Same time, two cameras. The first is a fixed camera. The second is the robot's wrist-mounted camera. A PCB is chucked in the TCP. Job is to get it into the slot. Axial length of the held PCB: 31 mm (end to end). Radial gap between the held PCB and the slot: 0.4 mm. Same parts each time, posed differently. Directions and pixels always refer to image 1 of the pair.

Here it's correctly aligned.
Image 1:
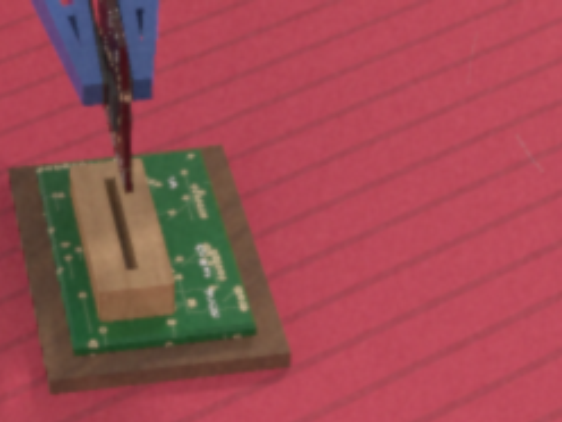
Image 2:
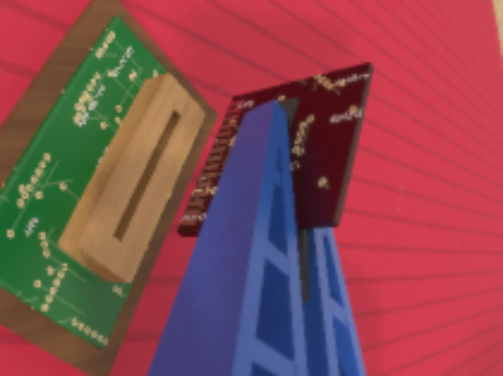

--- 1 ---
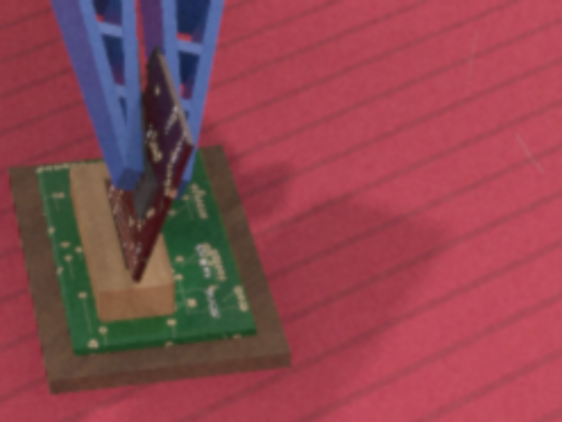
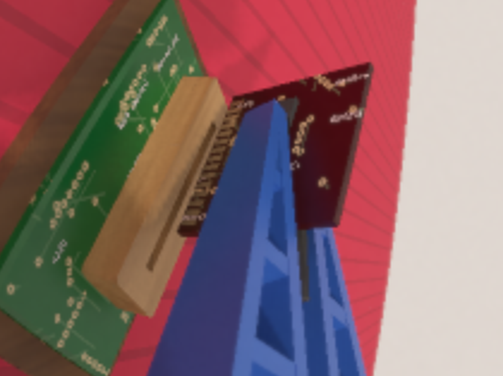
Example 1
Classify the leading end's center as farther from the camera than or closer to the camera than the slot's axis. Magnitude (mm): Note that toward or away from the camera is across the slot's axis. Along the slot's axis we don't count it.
Closer, 7.6 mm
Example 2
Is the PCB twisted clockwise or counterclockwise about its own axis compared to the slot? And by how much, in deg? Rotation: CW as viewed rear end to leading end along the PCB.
Counterclockwise, 1°
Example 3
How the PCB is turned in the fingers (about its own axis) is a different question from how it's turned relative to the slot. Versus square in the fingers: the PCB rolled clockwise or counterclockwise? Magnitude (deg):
0°
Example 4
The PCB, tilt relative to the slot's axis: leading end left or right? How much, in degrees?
Left, 20°
